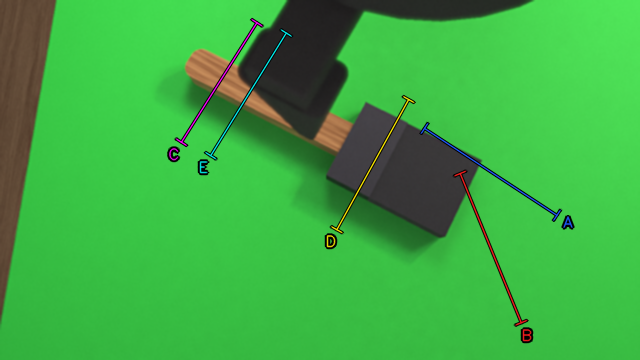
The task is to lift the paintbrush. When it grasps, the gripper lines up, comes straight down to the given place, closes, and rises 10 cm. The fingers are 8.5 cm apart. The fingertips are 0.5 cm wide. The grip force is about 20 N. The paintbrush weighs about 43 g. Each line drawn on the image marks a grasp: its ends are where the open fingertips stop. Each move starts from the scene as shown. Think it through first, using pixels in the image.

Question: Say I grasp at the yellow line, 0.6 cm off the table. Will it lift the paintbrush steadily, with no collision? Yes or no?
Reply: Open fingertips: (336, 229) and (408, 99)
Way in: clear.
The fingers overlap it by 0.7 cm from their tips.
Width at the pads: 4.6 cm
Once gripped, the pads press on it head-on.
Weight: about 43 g
Center of mass: (349, 142), 1.8 cm horizontally from the middle of where it's gripped
The pads can hold that.
Answer: Yes

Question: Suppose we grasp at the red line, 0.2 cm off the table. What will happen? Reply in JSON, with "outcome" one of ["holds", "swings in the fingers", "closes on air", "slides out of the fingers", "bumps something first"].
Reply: Open fingertips: (460, 173) and (521, 322)
Way in: a finger hits the paintbrush at (461, 170).
Answer: {"outcome": "bumps something first"}
